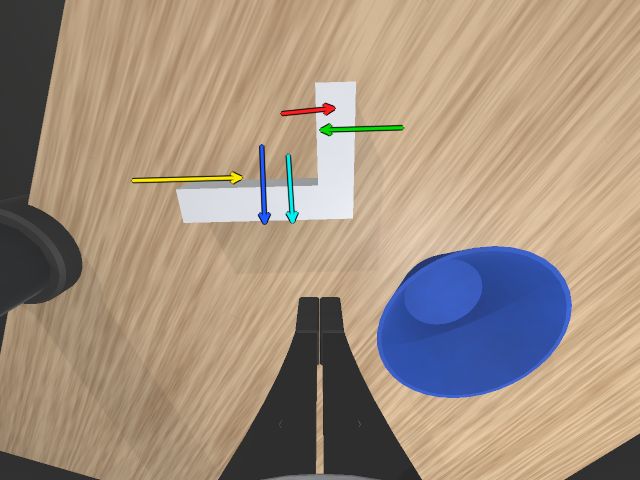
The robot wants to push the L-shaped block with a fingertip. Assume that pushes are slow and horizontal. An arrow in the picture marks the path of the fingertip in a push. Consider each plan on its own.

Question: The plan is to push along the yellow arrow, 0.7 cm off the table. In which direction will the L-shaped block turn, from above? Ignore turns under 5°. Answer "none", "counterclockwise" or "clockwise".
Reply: none

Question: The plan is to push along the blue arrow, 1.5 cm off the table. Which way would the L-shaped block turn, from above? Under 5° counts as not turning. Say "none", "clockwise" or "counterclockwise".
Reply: counterclockwise

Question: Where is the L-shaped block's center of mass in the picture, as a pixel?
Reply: [290, 179]

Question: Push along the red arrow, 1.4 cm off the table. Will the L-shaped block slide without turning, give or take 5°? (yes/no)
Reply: no
